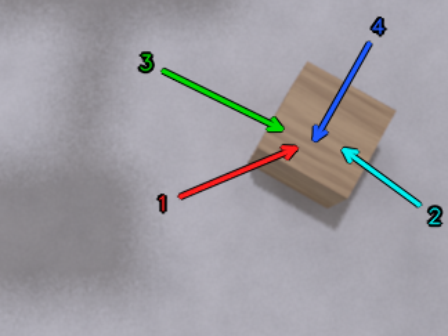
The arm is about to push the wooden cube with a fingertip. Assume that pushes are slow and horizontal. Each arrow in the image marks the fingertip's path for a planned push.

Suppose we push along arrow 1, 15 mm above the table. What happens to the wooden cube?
It slides, and turns clockwise by about 10° (seen from above).
